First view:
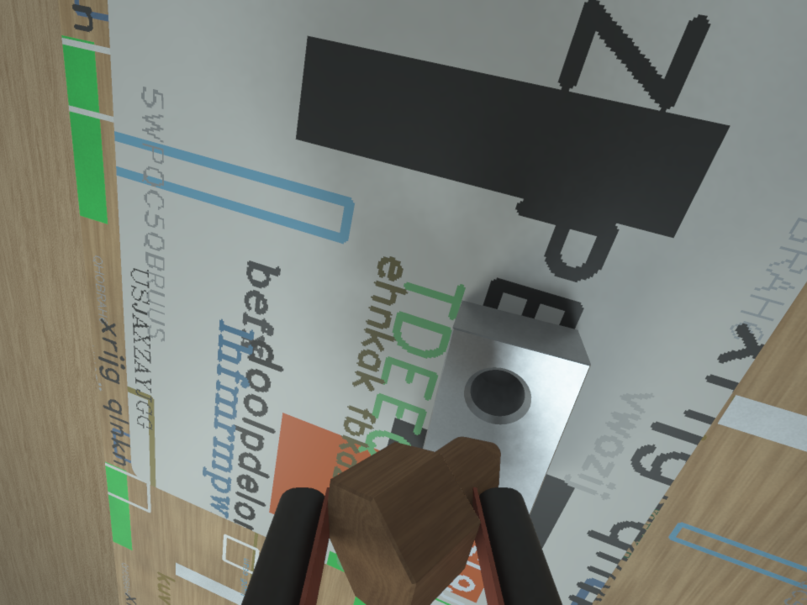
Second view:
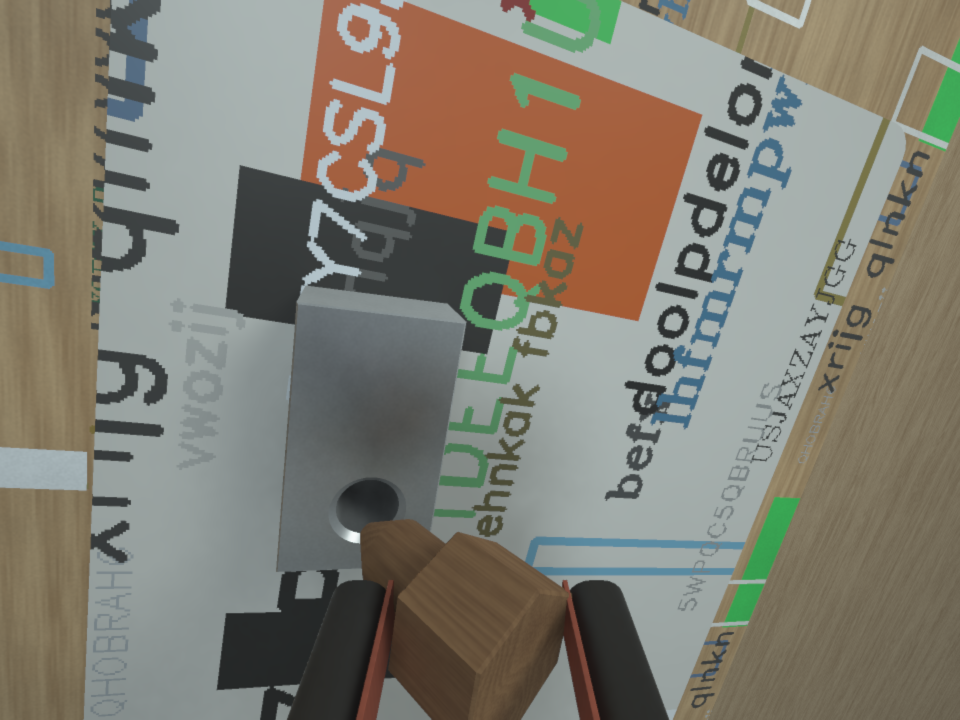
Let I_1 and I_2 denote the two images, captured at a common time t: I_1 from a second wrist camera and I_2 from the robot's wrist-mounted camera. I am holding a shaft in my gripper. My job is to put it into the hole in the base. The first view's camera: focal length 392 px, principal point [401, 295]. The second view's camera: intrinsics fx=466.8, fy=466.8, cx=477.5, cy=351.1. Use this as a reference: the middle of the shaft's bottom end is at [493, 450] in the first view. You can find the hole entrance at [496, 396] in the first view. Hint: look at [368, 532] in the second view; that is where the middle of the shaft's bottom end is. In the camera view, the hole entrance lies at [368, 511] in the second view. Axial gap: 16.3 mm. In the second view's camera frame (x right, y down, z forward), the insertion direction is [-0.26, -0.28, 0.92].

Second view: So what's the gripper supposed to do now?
Tilt the shaft's rear end 31° to the left and 3° toward the viewer, pivoting on its leading end. Shift the shaft 6 mm away from the viewer. Then slide it straight in.
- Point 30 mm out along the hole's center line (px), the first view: [492, 469]
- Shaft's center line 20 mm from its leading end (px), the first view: [444, 488]
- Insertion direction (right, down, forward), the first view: [0.26, -0.32, 0.91]
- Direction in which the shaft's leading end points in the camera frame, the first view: [0.72, -0.18, 0.67]
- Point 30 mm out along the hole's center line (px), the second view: [374, 601]
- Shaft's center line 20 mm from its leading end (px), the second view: [427, 583]
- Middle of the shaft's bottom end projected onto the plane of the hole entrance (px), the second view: [365, 490]
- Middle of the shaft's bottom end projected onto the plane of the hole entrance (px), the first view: [495, 413]
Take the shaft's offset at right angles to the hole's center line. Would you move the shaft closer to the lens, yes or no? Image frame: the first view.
Yes
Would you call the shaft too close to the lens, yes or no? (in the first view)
No
